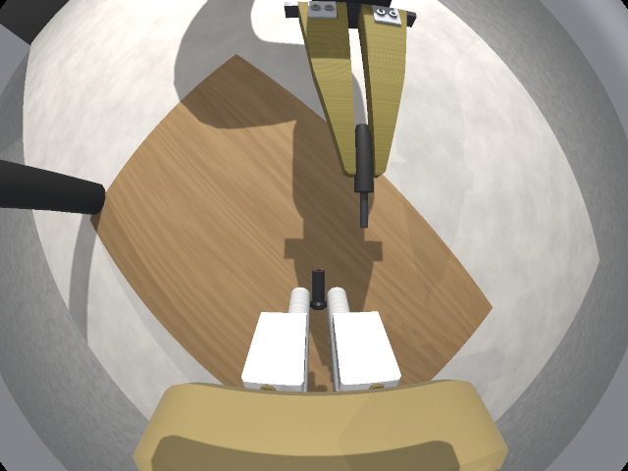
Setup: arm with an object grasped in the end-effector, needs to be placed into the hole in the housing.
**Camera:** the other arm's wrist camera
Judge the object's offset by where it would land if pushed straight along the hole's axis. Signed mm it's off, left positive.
-25 mm
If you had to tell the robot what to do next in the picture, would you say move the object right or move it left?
I'd say move it left.
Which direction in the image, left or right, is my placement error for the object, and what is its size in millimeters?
Right, 25 mm
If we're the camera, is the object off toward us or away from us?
toward us
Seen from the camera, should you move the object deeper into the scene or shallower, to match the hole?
Deeper
